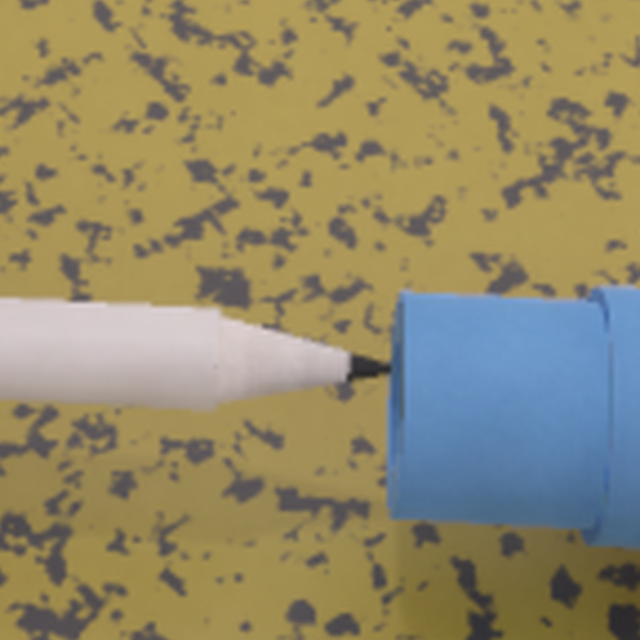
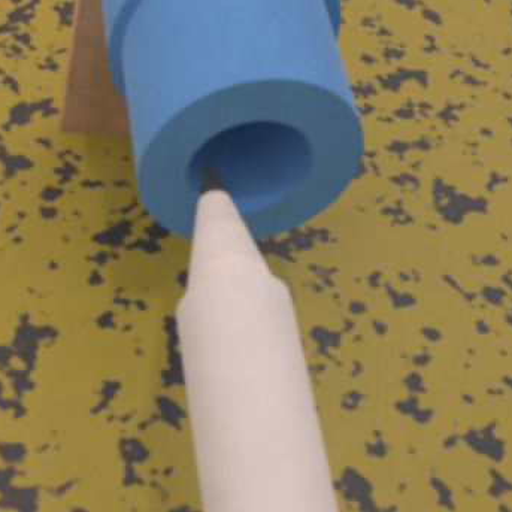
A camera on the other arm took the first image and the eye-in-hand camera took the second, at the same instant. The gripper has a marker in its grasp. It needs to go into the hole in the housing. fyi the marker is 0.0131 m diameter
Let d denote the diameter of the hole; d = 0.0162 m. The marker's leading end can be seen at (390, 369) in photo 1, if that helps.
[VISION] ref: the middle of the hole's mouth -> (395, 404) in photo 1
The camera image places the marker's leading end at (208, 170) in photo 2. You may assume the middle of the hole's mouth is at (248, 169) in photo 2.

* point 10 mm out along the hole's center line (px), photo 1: (316, 400)
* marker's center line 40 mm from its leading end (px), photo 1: (81, 353)
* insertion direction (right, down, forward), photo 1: [1.00, 0.05, -0.02]
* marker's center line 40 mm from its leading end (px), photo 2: (256, 438)
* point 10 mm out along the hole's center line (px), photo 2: (260, 226)
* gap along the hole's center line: 0.6 mm
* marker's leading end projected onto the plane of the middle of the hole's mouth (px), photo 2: (207, 166)
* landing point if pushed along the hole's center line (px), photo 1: (395, 369)
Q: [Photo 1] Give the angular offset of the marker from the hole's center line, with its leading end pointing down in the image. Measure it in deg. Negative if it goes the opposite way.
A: 0
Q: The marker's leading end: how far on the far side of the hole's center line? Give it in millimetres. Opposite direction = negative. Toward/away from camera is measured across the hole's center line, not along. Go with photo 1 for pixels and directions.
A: +3.1
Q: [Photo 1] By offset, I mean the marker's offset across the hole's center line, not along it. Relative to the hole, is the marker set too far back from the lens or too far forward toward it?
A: Too far back from the lens, 3.1 mm.
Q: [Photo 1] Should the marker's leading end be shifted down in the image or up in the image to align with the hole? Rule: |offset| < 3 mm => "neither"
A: down
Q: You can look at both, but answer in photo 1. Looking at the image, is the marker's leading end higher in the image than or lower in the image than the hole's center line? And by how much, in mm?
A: higher, 4.5 mm
